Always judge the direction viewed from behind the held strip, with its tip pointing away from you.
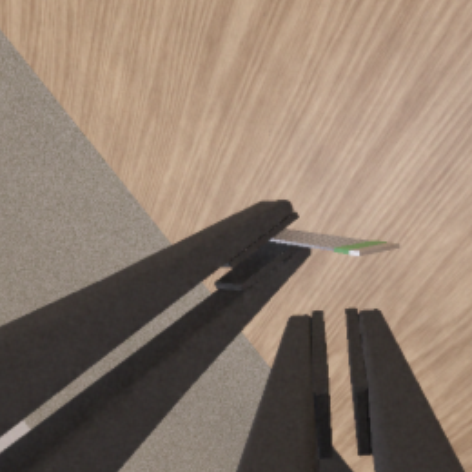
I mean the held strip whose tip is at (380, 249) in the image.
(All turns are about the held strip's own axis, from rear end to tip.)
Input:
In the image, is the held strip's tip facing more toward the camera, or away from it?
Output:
Toward

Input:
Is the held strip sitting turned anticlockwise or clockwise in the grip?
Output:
Anticlockwise

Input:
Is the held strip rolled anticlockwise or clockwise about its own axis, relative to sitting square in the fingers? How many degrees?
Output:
Anticlockwise, 23°
